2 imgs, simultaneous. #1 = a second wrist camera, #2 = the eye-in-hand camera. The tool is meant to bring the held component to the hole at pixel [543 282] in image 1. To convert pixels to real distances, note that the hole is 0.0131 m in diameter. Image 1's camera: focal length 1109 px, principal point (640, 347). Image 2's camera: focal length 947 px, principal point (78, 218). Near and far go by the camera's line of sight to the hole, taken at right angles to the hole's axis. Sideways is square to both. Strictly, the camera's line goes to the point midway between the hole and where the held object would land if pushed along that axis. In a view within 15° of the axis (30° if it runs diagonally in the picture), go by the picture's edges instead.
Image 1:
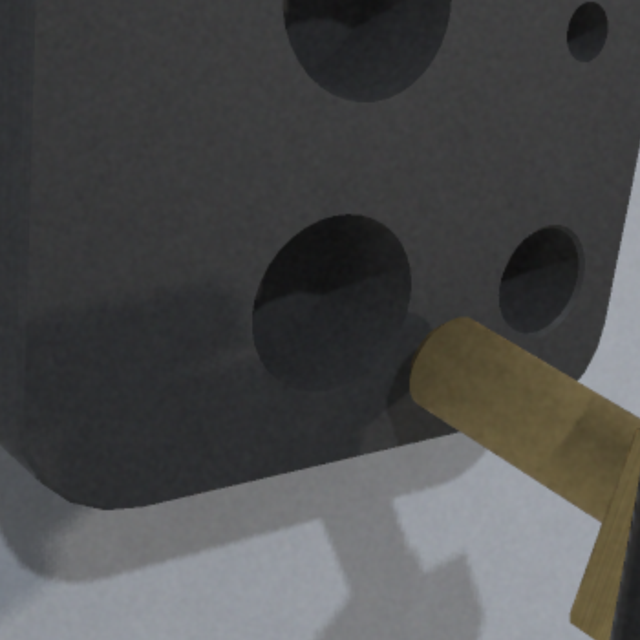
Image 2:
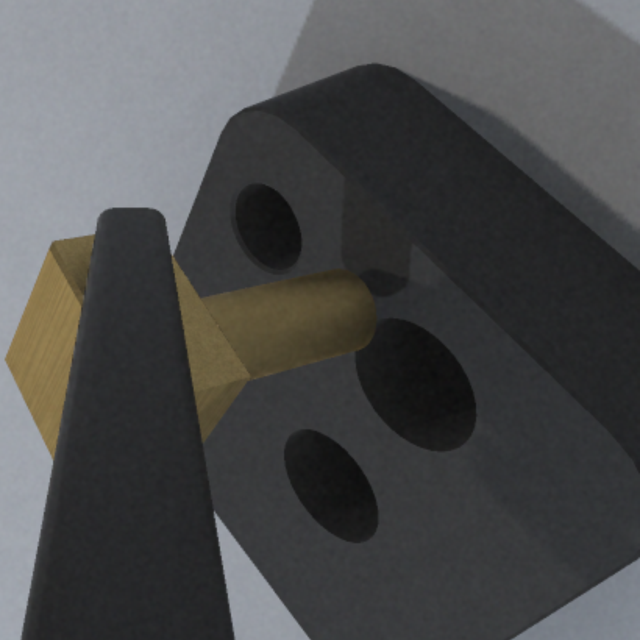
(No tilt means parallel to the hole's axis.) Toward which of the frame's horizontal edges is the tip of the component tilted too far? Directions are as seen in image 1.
Toward the top edge
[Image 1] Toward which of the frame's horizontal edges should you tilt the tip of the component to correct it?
Toward the bottom edge
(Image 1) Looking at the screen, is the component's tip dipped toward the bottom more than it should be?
No
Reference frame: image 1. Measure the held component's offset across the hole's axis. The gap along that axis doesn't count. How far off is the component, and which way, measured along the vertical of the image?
12.6 mm toward the bottom
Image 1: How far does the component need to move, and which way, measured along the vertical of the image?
12.6 mm toward the top
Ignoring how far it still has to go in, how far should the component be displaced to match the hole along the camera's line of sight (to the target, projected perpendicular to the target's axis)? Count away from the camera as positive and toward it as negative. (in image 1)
+14.4 mm
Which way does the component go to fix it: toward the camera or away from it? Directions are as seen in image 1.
Away from the camera, 14.4 mm.
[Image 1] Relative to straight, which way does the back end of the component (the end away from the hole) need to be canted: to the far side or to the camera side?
Camera side
